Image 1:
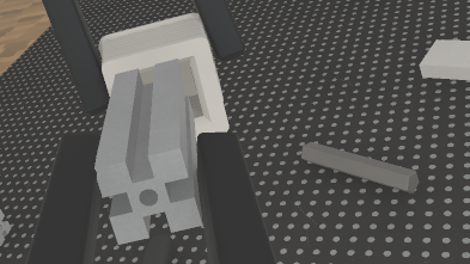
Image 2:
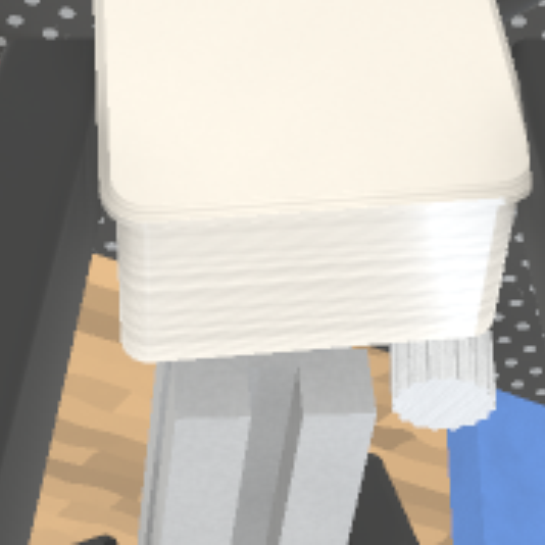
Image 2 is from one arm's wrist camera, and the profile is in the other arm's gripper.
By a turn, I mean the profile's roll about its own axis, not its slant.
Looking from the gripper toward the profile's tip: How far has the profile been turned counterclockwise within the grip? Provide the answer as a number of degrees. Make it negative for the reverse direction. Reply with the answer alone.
15
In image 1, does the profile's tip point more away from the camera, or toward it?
Away
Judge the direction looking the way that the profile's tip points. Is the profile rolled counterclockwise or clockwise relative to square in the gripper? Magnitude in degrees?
Counterclockwise, 15°
